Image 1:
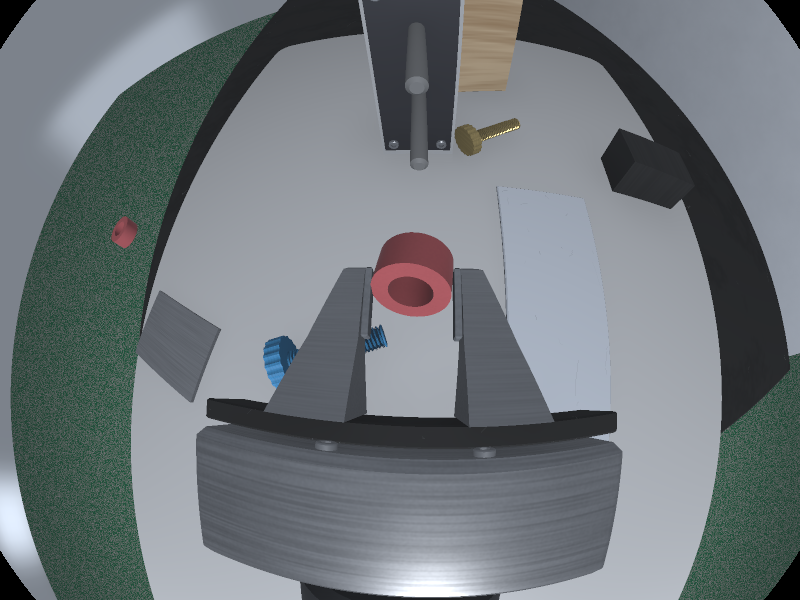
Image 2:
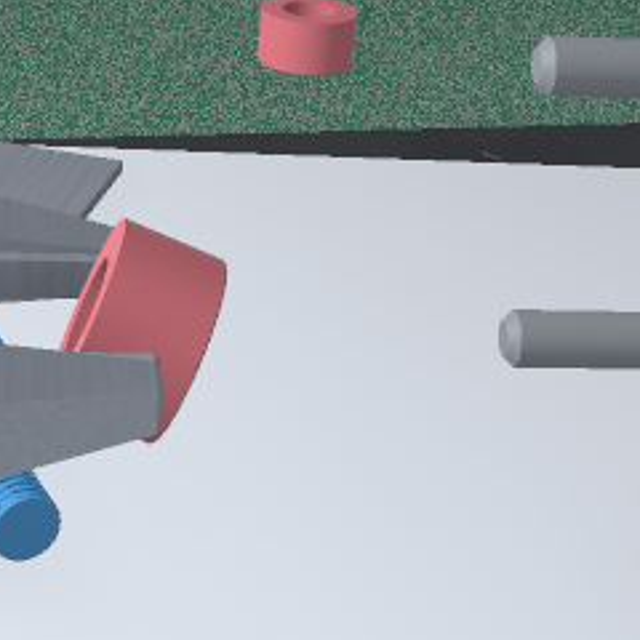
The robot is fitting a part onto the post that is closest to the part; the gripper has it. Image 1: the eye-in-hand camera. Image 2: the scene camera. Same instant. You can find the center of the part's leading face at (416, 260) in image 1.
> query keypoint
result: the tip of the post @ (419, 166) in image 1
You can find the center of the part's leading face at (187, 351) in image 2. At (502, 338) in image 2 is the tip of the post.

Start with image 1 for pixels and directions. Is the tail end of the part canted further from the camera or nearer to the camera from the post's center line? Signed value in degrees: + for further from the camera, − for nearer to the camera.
-21

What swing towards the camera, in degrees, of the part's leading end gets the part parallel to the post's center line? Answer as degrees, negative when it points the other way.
21

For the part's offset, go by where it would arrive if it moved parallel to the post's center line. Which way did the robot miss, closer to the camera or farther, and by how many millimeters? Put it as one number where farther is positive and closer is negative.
+2.8 mm

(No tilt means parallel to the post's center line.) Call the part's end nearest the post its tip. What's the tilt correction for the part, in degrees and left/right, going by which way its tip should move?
7° left

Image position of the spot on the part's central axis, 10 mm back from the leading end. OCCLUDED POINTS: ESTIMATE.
(412, 284)

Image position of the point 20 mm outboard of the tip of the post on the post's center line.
(418, 209)

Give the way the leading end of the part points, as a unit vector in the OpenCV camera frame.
[0.17, -0.77, 0.61]

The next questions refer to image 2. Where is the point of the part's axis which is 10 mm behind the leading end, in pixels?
(110, 319)

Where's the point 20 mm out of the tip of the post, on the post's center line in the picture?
(337, 335)

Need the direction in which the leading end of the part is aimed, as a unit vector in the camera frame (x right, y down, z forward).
[0.91, 0.40, 0.07]

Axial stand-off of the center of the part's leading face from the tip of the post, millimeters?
37.7 mm

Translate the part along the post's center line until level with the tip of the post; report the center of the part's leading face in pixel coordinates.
(499, 357)

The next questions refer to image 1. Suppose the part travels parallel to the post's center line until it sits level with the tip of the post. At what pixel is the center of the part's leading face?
(417, 171)

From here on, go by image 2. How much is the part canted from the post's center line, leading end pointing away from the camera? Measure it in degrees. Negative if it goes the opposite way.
4

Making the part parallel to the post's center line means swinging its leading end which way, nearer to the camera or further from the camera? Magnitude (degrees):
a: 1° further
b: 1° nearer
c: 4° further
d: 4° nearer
d

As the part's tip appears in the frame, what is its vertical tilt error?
Tip tilted down

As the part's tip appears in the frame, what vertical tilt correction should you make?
Tip tilted up
